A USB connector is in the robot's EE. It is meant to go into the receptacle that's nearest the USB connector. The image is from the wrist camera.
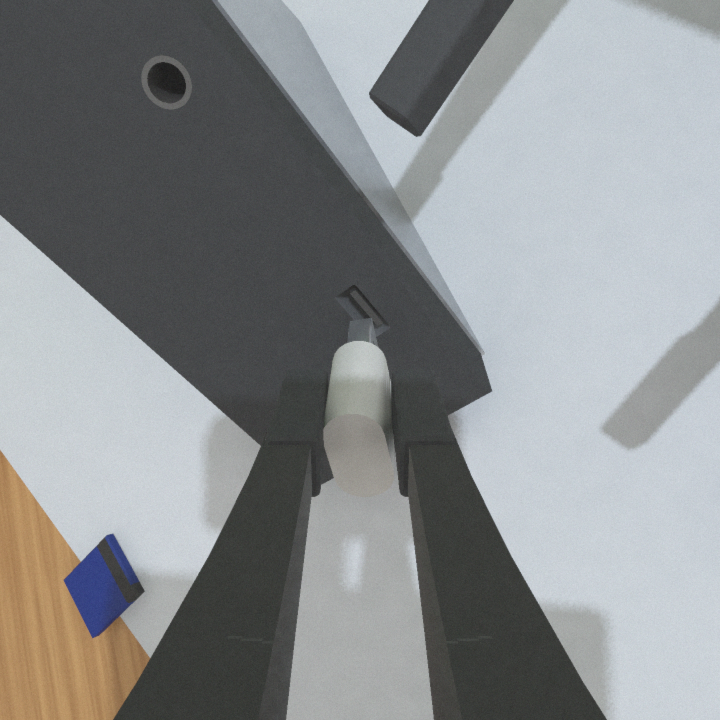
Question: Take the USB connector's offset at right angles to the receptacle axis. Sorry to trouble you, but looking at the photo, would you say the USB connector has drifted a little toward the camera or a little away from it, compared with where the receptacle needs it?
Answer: away
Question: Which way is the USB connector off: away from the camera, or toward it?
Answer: away
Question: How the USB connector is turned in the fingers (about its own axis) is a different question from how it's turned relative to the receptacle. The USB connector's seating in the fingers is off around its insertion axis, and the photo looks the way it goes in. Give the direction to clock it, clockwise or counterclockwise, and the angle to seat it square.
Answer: clockwise, 12°
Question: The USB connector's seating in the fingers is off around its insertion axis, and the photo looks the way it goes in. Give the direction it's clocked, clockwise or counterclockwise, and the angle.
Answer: counterclockwise, 12°
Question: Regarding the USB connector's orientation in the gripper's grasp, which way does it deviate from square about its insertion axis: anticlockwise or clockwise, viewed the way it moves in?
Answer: Anticlockwise
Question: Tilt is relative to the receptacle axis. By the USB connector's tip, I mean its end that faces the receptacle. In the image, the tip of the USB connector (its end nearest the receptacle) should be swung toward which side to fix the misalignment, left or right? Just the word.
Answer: left
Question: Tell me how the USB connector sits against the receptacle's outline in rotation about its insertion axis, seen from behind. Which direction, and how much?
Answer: Clockwise, 25 degrees
